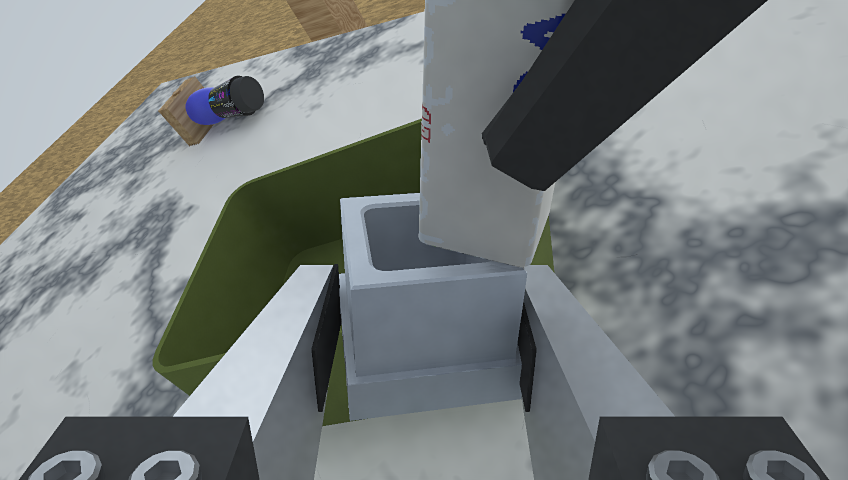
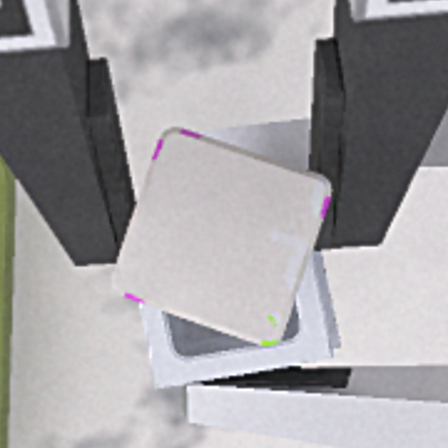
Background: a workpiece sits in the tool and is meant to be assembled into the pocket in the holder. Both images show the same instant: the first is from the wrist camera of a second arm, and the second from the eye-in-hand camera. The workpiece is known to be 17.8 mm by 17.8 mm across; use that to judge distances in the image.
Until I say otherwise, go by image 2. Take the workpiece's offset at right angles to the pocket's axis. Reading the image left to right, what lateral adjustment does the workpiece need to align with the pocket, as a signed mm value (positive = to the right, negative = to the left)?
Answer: +0.7 mm
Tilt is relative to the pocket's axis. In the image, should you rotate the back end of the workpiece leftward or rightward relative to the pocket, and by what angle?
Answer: Leftward, 3.5°
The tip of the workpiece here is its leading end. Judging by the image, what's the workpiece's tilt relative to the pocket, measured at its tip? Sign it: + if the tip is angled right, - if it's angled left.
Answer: -3.5°
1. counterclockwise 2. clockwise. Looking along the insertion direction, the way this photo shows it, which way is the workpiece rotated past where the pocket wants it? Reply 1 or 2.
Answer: 2
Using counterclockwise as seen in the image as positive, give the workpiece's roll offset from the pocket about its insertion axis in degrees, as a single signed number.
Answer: -30.2
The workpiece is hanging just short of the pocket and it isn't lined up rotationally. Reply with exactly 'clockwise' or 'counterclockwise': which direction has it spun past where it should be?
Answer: clockwise
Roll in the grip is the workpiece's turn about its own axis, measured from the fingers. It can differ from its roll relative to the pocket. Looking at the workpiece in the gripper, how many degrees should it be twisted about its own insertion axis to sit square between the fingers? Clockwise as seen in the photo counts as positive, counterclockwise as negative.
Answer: -23.2°
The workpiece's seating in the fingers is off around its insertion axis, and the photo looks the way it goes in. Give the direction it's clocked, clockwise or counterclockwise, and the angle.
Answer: clockwise, 23.2°
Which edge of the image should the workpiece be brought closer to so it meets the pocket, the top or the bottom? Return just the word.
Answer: bottom
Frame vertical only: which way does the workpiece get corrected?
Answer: Toward the bottom
